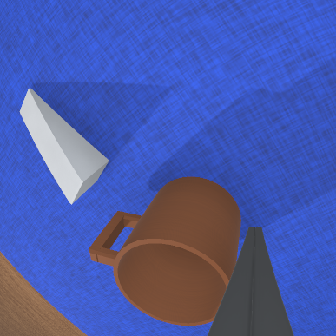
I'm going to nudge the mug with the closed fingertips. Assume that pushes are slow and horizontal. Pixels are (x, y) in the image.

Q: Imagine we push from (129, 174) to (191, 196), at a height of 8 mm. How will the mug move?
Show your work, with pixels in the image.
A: In the image, it goes mostly right.
The center of mass is at (179, 241). Projected to the push's height, it's at (187, 222).
The push's line passes above the center of mass.
Pushing right, above the center of mass, turns it clockwise.
Answer: It slides, and turns clockwise by about 35° (seen from above).
